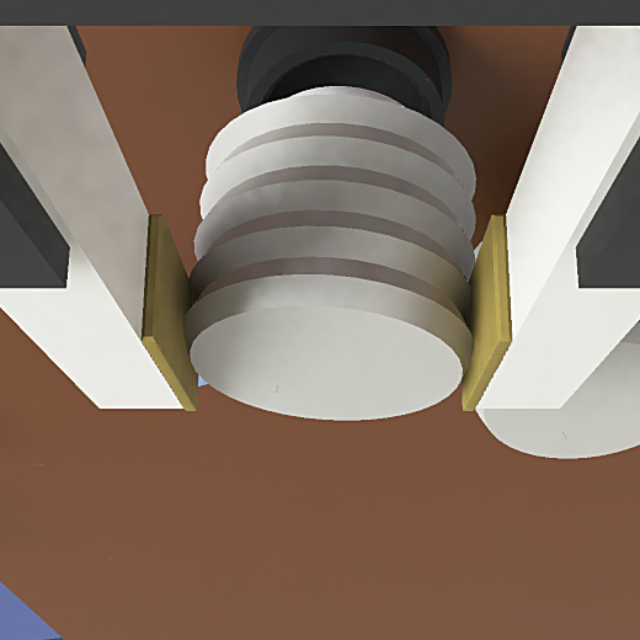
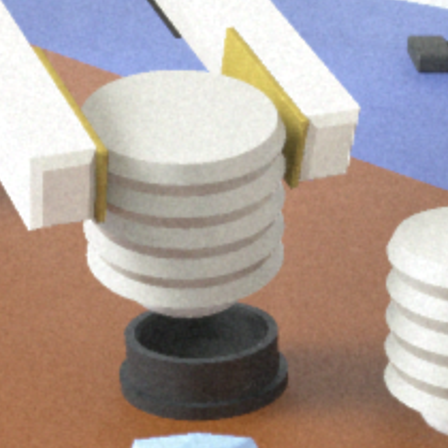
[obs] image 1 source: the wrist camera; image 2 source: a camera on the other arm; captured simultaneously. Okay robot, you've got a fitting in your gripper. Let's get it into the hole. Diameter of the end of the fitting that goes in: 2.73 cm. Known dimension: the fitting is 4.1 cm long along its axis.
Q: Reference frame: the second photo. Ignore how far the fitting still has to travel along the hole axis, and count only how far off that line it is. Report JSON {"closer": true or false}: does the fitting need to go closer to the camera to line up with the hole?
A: {"closer": true}

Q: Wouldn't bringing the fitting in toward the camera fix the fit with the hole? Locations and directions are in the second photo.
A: Yes

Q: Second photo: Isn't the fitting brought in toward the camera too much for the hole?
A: No

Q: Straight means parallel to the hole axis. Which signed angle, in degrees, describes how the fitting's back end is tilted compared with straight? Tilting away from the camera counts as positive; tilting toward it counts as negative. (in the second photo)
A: -12°

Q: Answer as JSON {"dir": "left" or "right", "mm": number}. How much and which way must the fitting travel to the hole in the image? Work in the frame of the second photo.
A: {"dir": "right", "mm": 2.3}
